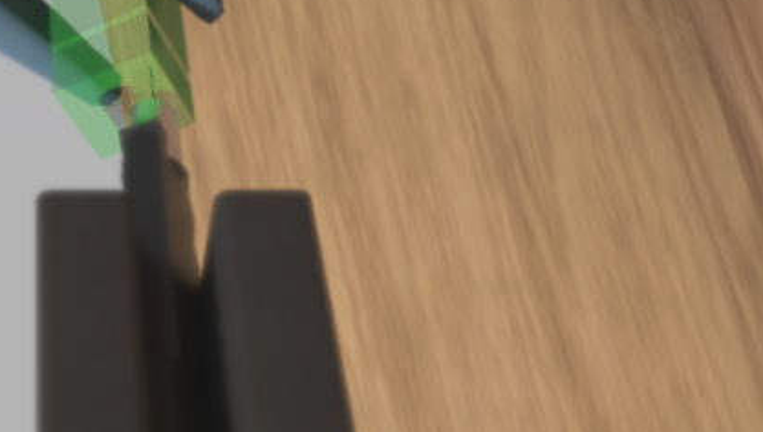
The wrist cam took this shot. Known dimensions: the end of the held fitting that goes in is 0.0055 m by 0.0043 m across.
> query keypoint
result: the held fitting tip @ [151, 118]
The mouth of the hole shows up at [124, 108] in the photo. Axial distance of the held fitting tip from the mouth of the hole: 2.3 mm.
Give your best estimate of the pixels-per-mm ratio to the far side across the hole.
7.1
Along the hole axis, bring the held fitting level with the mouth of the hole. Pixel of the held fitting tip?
[150, 102]
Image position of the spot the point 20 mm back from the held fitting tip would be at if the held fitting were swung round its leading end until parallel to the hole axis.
[165, 268]
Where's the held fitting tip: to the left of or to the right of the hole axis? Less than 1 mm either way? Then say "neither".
Right
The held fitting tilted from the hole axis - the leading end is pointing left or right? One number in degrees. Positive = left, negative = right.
0
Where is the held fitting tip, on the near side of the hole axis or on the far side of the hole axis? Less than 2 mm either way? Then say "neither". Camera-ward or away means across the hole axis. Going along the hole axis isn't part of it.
neither
